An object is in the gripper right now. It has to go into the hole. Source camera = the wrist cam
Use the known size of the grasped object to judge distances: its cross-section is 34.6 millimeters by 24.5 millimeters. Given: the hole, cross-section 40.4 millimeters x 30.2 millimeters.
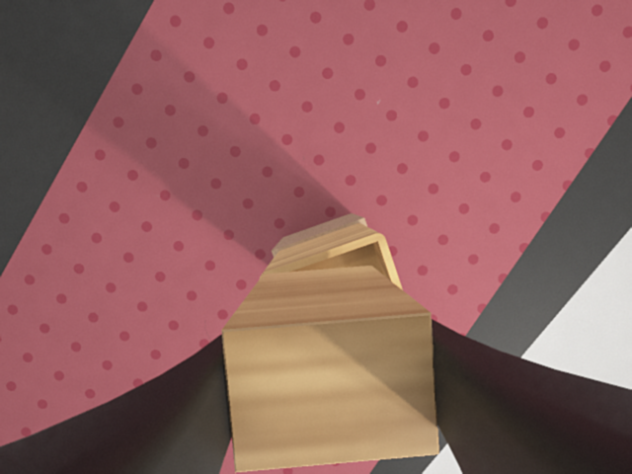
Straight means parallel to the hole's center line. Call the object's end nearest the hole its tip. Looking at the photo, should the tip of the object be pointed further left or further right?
It should be pointed further right.

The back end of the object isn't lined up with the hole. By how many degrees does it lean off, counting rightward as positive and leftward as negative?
+2°

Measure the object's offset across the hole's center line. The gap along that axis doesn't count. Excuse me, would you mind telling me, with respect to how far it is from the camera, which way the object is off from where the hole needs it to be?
Too near the camera

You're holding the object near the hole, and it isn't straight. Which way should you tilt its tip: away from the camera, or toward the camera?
toward

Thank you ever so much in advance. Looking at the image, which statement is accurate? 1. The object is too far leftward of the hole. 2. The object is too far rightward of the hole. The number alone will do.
1

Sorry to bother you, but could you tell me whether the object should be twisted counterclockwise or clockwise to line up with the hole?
Counterclockwise

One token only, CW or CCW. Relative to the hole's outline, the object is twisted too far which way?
CW
